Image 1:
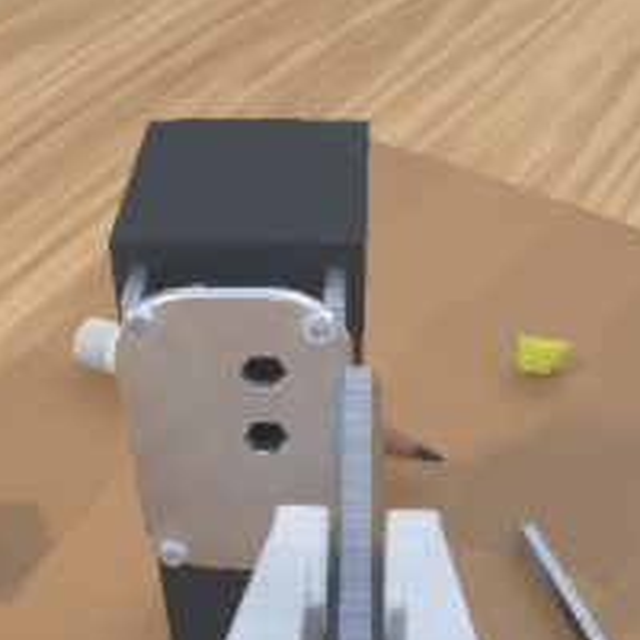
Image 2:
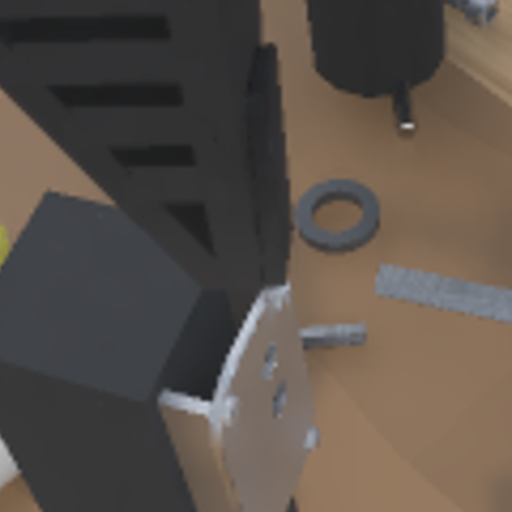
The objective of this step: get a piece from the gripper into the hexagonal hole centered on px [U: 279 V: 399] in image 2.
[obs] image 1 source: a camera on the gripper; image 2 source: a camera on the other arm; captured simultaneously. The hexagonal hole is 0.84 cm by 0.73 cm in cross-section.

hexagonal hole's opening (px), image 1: (266, 437)
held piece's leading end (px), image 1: (357, 382)
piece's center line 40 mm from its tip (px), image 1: (355, 592)
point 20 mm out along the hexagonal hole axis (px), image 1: (257, 520)
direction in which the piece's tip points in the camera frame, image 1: [0.03, -0.78, 0.63]
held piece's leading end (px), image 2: (379, 279)
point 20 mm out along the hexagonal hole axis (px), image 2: (365, 421)
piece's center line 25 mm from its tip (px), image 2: (497, 304)
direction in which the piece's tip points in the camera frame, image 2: [-0.96, -0.20, 0.21]
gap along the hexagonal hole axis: 20.1 mm
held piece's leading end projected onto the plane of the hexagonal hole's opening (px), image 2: (288, 257)
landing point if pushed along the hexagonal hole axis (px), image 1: (359, 300)
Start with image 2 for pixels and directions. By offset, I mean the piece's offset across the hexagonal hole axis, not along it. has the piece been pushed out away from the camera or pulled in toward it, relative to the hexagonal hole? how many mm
pulled in toward the camera, 18.0 mm
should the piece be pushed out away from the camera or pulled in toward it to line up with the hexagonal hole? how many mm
pushed out away from the camera, 18.0 mm
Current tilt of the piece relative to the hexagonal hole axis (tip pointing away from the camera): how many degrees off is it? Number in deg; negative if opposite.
1
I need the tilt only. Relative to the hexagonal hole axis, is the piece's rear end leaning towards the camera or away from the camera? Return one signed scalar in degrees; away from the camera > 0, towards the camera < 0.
-1
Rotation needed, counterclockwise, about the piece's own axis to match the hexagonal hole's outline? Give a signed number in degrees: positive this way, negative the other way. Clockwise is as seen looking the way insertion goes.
0
